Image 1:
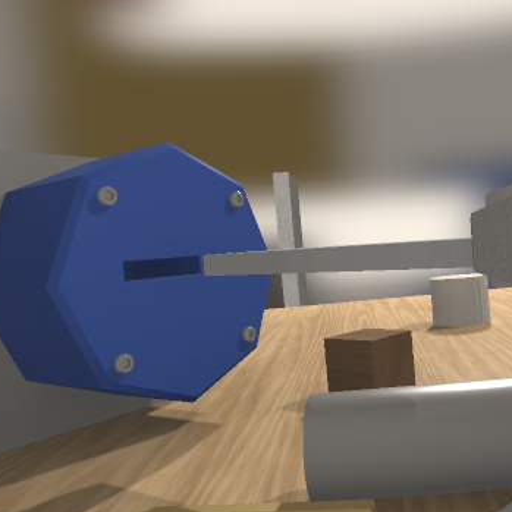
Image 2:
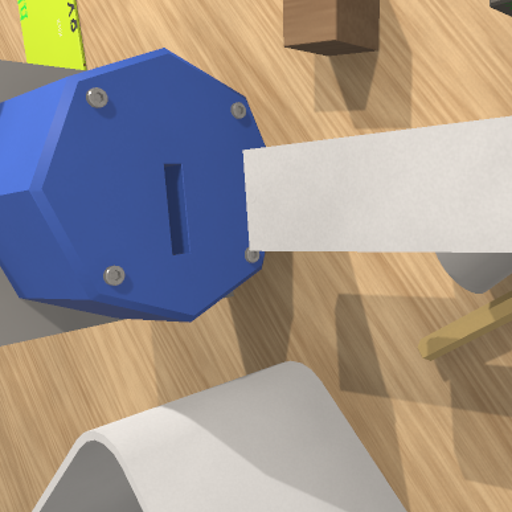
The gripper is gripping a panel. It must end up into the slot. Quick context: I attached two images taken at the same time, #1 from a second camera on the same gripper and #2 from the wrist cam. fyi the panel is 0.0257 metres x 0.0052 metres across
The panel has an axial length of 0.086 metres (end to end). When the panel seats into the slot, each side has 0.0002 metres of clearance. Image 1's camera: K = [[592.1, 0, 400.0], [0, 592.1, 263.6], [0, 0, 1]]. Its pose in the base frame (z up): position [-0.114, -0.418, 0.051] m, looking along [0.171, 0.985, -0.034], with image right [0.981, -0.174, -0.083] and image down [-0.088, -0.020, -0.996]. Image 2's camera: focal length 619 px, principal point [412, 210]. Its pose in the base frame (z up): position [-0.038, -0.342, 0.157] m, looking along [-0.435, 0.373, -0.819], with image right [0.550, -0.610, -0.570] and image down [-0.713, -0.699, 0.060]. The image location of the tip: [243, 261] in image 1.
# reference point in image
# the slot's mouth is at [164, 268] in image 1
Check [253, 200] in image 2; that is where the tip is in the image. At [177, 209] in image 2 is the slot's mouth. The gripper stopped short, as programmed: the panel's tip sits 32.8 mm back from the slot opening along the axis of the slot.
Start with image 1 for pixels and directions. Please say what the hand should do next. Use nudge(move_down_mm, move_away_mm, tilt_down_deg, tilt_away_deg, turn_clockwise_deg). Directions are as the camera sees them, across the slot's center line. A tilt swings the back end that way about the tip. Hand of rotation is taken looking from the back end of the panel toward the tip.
nudge(0.0, 0.0, -1, 2, 0)
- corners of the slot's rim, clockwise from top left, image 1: [123, 261], [199, 255], [201, 273], [125, 281]
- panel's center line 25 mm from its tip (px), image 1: [313, 258]
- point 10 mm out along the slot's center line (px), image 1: [186, 266]
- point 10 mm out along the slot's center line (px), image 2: [198, 206]
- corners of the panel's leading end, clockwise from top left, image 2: [242, 150], [258, 150], [264, 248], [249, 250]
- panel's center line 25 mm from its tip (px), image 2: [326, 195]
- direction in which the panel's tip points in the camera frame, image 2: [-0.83, 0.03, 0.56]
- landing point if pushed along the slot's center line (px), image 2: [177, 209]
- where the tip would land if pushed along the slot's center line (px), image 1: [164, 268]
